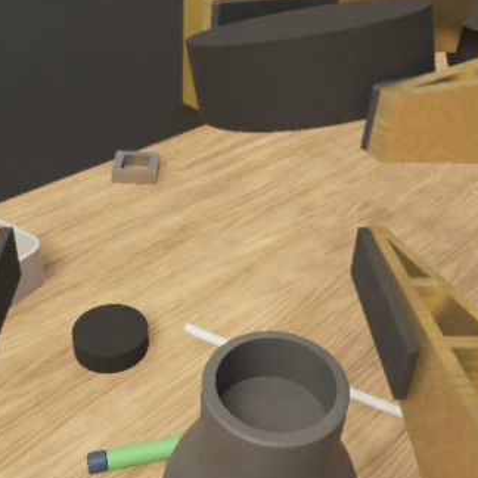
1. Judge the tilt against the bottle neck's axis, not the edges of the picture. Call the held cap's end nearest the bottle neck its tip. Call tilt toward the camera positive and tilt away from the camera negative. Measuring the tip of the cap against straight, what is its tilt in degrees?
+9.7°

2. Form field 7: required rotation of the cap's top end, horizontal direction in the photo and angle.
Right, 14.8°

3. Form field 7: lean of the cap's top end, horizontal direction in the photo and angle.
Left, 14.8°
